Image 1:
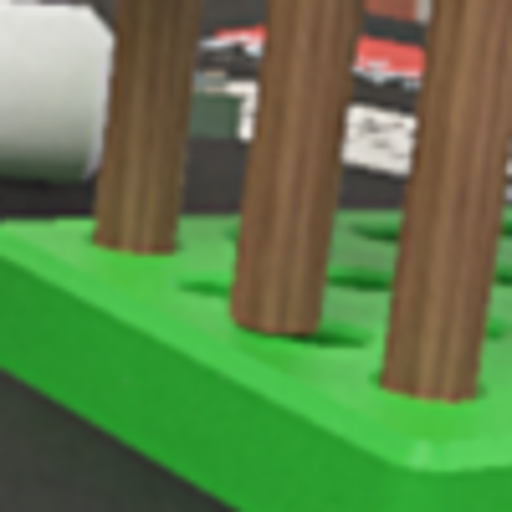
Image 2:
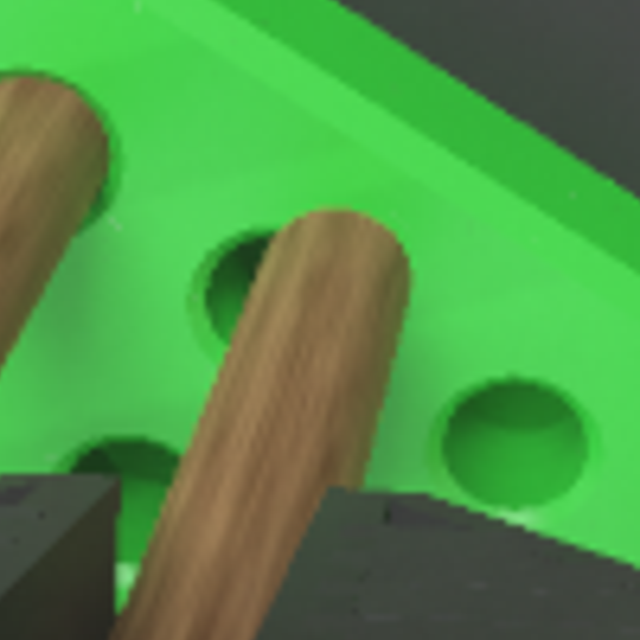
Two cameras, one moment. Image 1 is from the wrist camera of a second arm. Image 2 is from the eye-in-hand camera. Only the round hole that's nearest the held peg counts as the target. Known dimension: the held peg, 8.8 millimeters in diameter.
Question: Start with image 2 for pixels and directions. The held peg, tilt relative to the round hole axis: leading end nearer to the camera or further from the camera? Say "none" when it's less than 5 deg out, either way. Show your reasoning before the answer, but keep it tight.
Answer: Leading end at x=339, y=271
30 mm back along its center line: x=253, y=536
If it were straight, that would be at x=266, y=547
The difference has a component of 7.7 px nearer to the camera
At about 18.34 px/mm, that's 7.7 / 18.34 = 0.4 mm
Its rear end leans asin(0.4 / 30) = 1° that way, so its leading end points further from the camera
Answer: none
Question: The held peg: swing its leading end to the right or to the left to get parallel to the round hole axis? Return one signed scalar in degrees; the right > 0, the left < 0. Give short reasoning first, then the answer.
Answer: Leading end at x=339, y=271
30 mm back along its center line: x=253, y=536
If it were straight, that would be at x=266, y=547
The difference has a component of 15.3 px to the left
At about 21.56 px/mm, that's 15.3 / 21.56 = 0.7 mm
Its rear end leans asin(0.7 / 30) = 1° that way, so its leading end points to the right
Answer: -1
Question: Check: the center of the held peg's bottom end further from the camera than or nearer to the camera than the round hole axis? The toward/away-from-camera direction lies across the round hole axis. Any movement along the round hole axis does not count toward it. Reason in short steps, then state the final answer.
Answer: Image 2: leading end at x=339, y=271, round hole at x=278, y=310
Image 1: leading end at x=272, y=327, round hole at x=319, y=332
Let g be the gap along the axis, d the offset away from image 2's camera, and s the offset to the right in image 2
s ≈ 2.8 mm
In image 2 it looks -3.2 mm out along the axis: 0.46 g + 0.89 d - 0.02 s = -3.2
In image 1 it looks -0.1 mm out along the axis: 0.97 g + 0.2 d + 0.14 s = -0.1
Solving: g = 0.2 mm, d = -3.7 mm
Answer: Nearer
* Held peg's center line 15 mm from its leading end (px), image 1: x=293, y=171
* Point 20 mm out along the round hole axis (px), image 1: x=346, y=122
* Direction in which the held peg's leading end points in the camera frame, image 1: [-0.12, 0.94, 0.33]
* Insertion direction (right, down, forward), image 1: [-0.11, 0.95, 0.30]
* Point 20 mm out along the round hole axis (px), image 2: x=224, y=484
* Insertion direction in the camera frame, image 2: [-0.01, -0.37, 0.93]
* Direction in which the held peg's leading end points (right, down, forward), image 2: [0.01, -0.35, 0.94]
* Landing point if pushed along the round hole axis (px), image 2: x=340, y=269
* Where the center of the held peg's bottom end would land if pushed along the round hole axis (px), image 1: x=272, y=330
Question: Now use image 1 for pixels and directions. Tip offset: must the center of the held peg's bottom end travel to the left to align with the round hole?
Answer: No
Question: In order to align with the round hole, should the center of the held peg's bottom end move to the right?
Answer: Yes
